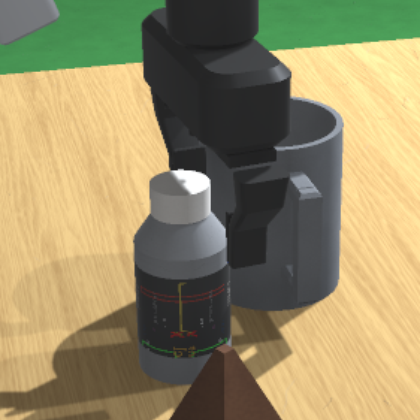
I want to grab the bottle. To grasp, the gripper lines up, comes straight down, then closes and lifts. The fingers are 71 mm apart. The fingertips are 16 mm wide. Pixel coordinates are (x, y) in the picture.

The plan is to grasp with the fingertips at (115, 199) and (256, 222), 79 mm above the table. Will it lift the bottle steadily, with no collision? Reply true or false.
true
